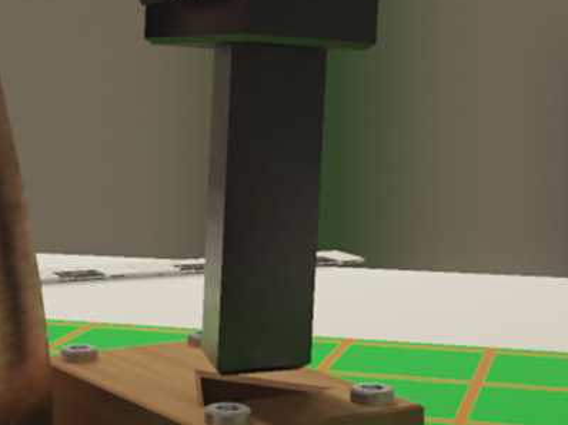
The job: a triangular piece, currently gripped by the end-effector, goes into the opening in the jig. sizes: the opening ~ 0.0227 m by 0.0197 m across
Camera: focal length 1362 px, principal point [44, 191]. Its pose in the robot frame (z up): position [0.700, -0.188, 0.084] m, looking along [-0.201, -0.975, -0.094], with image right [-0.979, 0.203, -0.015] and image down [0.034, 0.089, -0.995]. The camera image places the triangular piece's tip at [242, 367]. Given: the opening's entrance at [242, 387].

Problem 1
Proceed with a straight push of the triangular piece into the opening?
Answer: No. Swing the triangular piece's upper end 3 degrees left and 3 degrees closer to the camera, pivoting on its lower end. Turn it 6 degrees clockwise, as seen from its upper end. Then guide it straight in.

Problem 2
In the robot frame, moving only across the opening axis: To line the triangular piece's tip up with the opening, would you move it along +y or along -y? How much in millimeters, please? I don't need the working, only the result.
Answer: 0 mm

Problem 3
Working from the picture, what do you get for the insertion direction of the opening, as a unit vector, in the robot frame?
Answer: [0.00, 0.00, -1.00]

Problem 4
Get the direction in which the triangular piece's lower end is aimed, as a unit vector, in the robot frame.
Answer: [0.06, 0.03, -1.00]
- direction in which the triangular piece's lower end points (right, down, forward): [-0.04, 1.00, 0.06]
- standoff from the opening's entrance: 3 mm
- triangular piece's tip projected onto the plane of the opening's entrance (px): [242, 387]
